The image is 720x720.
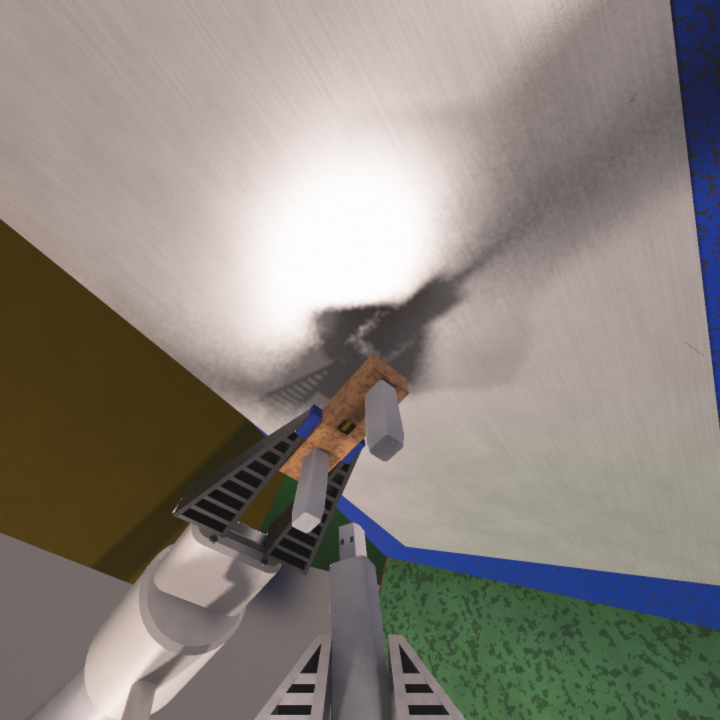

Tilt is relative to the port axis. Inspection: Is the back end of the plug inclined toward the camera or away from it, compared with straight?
The back end is inclined 8° away from the camera.
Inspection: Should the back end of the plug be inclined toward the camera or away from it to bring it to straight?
The back end should be inclined 8° toward the camera.
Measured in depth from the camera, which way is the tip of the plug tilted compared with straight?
Toward the camera
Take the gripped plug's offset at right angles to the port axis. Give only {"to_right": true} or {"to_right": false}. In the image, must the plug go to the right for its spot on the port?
{"to_right": false}
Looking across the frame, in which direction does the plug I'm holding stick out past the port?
To the right.
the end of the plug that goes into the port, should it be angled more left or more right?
right
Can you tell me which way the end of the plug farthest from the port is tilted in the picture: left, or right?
Right
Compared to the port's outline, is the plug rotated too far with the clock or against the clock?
with
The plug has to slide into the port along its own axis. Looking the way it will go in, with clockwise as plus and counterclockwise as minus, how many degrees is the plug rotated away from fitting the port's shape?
+29°
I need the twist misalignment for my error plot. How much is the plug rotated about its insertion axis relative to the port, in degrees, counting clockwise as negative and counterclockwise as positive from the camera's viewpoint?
-29°
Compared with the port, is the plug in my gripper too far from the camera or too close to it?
It's too close to the camera.
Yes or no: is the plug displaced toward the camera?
Yes
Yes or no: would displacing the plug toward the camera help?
No
